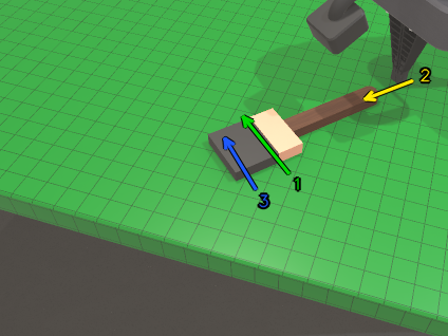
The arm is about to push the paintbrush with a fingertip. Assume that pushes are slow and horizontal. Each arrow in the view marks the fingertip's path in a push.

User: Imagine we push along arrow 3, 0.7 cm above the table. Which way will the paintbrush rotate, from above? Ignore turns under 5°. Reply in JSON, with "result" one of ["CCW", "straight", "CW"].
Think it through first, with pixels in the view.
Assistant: The push goes from [255, 188] to [225, 138].
In the view, it goes mostly up.
The center of mass is at [285, 130].
The push's line passes left of the center of mass.
Pushing up, left of the center of mass, turns it clockwise.
Answer: {"result": "CW"}
